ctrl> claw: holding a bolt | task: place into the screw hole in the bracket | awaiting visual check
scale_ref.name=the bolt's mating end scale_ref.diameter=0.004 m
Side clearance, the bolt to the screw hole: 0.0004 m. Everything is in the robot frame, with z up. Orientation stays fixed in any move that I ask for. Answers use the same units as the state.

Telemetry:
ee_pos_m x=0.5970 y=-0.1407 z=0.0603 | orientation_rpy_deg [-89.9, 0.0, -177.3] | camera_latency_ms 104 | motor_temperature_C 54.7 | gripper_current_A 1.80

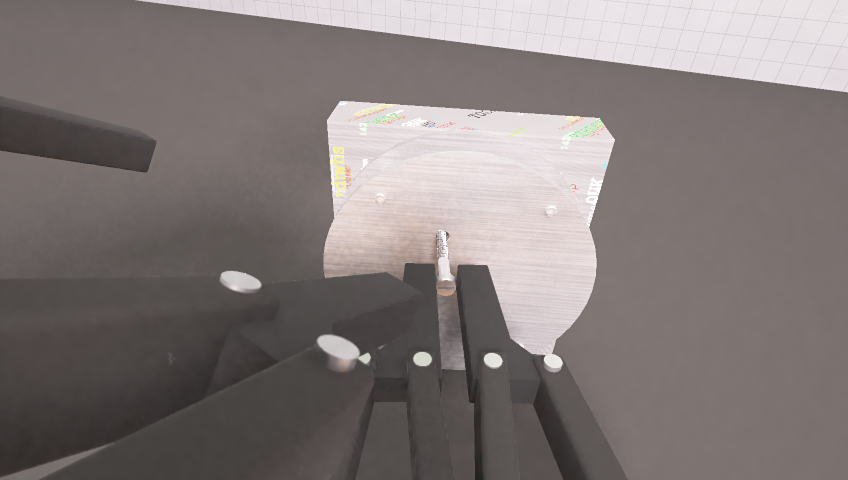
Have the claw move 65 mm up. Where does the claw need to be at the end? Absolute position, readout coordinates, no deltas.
x=0.5970 y=-0.1407 z=0.1253
